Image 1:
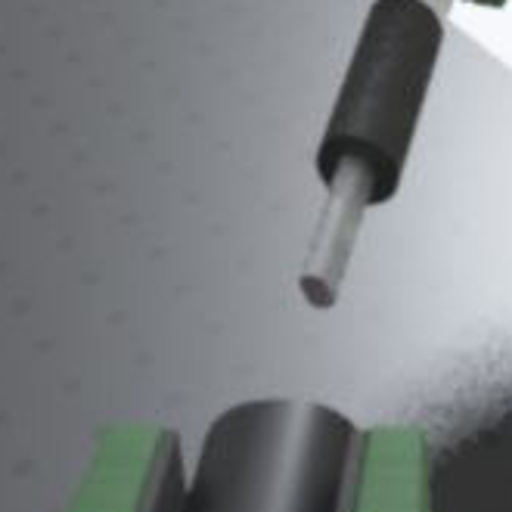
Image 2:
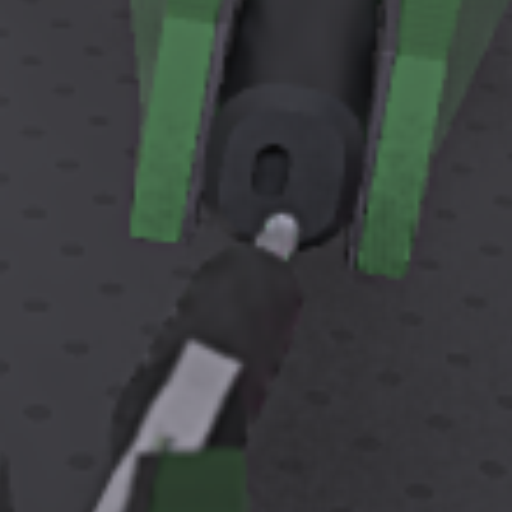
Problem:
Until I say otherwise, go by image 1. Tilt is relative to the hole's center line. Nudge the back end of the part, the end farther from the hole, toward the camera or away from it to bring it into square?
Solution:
Away from it
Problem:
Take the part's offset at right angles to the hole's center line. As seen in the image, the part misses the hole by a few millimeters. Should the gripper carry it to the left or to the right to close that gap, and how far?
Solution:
To the right, 2 mm
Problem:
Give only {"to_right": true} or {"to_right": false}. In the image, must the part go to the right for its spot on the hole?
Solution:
{"to_right": true}
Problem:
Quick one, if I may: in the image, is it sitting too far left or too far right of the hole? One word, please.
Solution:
left
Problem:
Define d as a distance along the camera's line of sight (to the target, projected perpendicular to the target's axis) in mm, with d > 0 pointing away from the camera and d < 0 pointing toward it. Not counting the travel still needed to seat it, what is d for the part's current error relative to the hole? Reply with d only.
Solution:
-2
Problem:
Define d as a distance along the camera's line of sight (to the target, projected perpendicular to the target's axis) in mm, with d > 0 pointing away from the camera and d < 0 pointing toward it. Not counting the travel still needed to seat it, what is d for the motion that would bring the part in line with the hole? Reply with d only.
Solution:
2
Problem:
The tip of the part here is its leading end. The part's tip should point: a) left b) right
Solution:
b
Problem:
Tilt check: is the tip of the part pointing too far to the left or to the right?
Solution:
left
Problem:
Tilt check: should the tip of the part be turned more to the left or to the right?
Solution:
right
